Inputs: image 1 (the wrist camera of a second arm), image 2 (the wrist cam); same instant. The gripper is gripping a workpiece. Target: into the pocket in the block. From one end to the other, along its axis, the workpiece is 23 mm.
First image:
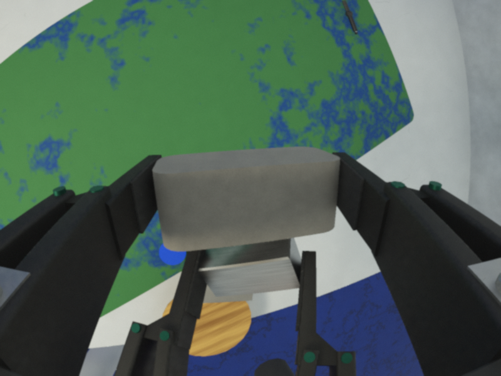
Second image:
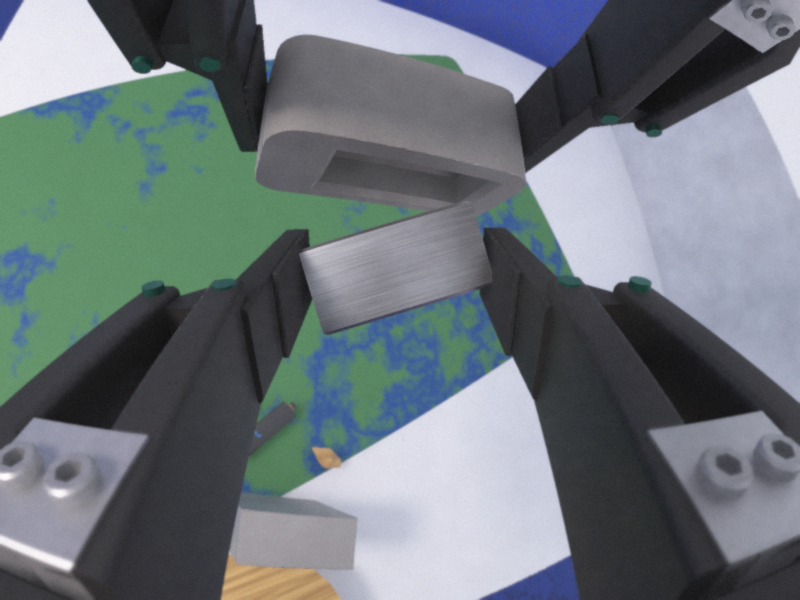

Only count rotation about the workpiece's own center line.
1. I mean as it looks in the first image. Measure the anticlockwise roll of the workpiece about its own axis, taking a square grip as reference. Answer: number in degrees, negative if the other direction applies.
2.1
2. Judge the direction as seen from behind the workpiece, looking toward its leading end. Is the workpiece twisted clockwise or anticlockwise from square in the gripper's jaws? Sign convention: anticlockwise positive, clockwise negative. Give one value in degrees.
-2.1
